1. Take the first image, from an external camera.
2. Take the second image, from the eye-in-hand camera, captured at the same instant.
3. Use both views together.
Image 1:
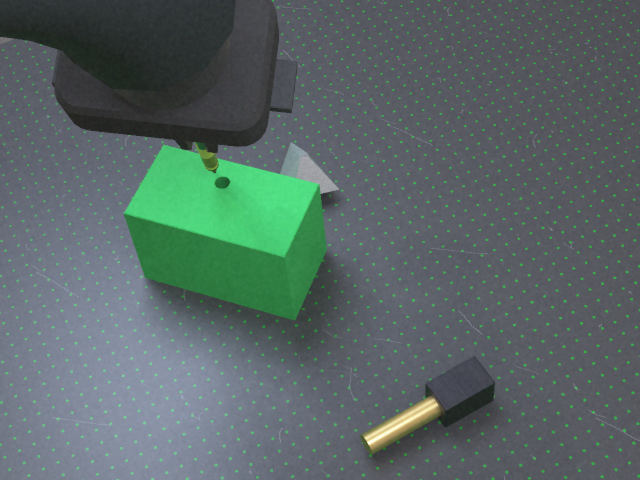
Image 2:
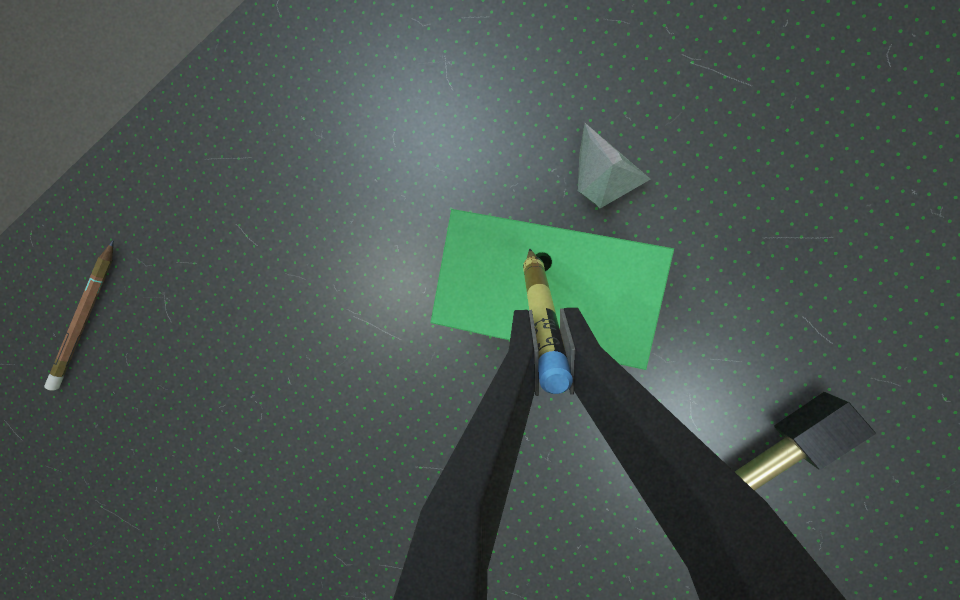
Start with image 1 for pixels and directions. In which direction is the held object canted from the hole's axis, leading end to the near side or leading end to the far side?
far side
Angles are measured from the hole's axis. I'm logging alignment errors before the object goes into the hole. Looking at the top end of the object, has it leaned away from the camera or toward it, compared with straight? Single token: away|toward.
toward
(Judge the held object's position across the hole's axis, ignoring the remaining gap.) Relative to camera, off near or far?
Far
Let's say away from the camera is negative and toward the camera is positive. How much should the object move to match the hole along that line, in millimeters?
+7 mm
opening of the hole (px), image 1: [222, 182]
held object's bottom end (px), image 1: [215, 172]
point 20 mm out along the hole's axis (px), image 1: [217, 158]
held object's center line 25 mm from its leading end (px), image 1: [210, 160]
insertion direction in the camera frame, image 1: [0.07, 0.59, 0.81]
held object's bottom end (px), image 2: [530, 249]
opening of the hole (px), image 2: [541, 262]
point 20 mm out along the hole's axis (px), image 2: [541, 260]
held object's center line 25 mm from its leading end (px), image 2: [534, 273]
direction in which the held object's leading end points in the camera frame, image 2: [0.03, -0.45, 0.89]
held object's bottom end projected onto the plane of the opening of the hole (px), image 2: [530, 249]
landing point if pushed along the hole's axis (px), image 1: [215, 174]
